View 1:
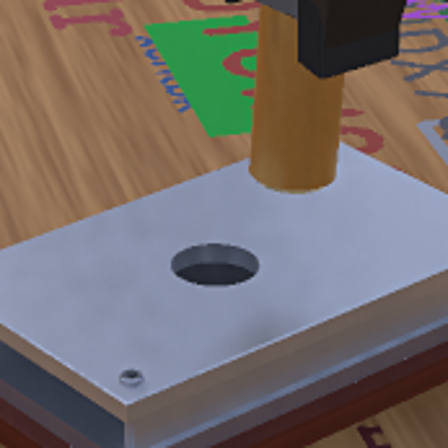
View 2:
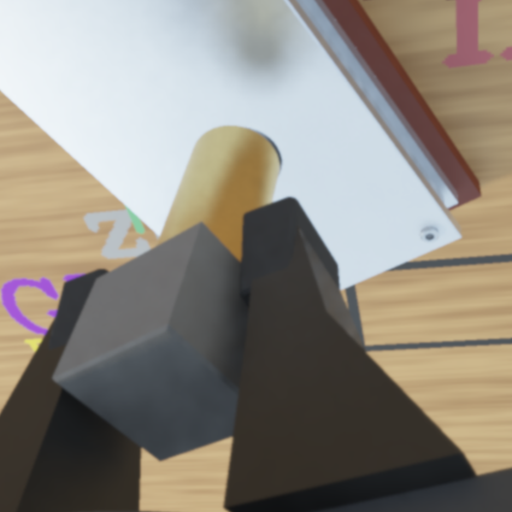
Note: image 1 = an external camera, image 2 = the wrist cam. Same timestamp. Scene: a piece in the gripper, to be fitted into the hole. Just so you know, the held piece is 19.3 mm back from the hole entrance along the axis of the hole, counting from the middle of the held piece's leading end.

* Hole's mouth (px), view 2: (242, 160)
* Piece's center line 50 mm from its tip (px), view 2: (176, 360)
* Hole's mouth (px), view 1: (215, 264)
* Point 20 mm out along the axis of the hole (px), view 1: (216, 172)
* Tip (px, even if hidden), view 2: (236, 160)
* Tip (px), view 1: (292, 178)
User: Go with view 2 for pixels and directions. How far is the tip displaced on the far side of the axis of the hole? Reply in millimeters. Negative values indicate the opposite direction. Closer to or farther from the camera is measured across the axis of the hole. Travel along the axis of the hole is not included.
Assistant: -14.4
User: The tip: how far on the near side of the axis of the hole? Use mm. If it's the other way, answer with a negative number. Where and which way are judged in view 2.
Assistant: 14.4
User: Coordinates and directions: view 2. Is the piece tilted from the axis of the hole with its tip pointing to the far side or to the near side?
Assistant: Far side
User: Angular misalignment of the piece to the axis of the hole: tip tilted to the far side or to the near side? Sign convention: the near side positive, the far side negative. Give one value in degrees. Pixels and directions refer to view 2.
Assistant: -2
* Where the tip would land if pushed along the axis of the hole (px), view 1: (289, 267)
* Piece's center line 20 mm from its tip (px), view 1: (299, 80)
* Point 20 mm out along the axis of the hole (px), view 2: (230, 220)
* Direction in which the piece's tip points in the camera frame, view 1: [-0.04, 0.87, 0.50]
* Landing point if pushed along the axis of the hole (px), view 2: (248, 103)
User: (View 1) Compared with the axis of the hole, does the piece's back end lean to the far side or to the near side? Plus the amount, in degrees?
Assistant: Far side, 2°
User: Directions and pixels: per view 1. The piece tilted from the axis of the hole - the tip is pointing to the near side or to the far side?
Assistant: Near side
